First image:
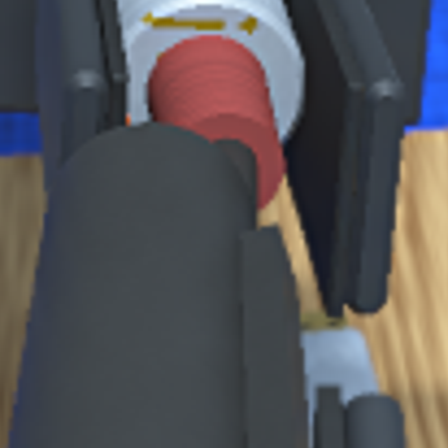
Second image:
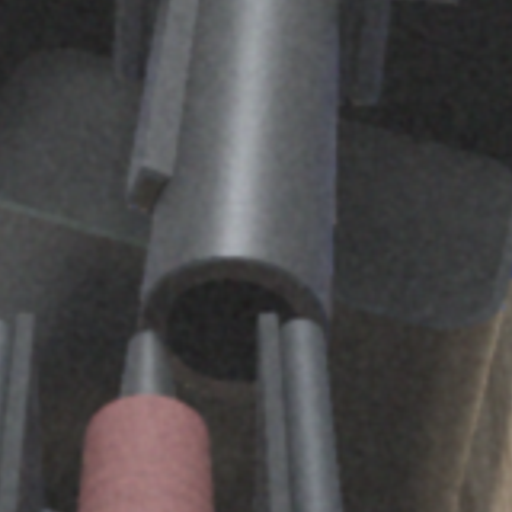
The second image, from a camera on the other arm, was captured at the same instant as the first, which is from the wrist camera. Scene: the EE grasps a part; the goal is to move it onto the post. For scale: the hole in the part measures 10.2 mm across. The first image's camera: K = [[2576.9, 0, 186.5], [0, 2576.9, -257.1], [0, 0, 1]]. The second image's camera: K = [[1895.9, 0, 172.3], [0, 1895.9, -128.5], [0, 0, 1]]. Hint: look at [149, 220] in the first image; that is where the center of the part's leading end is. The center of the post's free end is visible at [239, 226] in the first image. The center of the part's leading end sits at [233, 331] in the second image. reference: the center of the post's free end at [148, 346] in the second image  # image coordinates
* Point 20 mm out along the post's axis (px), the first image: [273, 369]
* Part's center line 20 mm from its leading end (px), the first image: [142, 348]
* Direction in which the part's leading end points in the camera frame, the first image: [0.01, -0.20, 0.98]
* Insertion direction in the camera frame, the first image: [-0.08, -0.25, 0.96]
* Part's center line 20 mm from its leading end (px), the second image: [249, 159]
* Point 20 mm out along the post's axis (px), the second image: [151, 179]
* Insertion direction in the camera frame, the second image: [0.00, 0.47, -0.88]
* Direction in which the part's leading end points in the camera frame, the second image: [-0.09, 0.50, -0.86]
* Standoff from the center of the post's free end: 0.001 m
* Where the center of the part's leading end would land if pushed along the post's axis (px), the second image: [233, 339]
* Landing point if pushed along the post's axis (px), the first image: [149, 214]

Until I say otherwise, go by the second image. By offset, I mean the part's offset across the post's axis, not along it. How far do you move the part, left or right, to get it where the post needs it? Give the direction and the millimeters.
6 mm left

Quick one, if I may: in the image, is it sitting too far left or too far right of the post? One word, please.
right

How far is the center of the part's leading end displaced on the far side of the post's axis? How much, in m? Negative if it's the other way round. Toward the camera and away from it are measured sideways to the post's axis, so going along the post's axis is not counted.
-0.001

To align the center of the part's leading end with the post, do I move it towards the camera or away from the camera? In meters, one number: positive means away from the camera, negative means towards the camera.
0.001

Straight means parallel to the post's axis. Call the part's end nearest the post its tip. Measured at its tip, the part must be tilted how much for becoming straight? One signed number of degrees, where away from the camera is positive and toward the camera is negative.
-2.5°

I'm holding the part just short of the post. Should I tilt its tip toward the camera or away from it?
Toward the camera.

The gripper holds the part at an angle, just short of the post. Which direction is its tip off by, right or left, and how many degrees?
Left, 5.5 degrees

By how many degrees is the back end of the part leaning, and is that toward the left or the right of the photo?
5.5°, toward the right.

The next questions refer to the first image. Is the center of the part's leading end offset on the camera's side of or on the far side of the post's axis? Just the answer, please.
Camera's side
